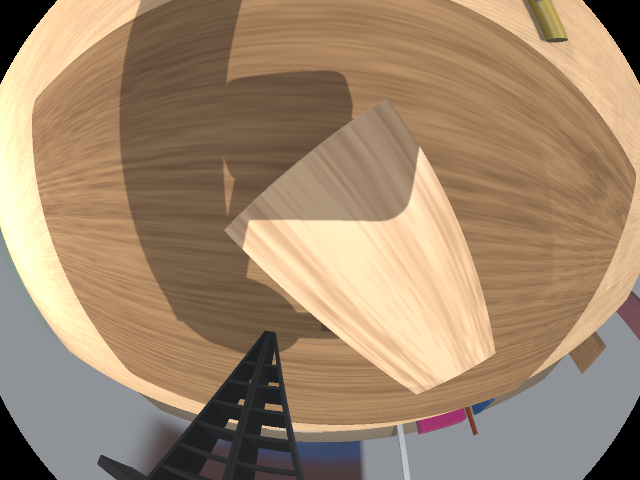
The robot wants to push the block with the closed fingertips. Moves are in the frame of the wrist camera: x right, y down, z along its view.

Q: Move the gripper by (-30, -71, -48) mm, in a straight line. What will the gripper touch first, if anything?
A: Nothing
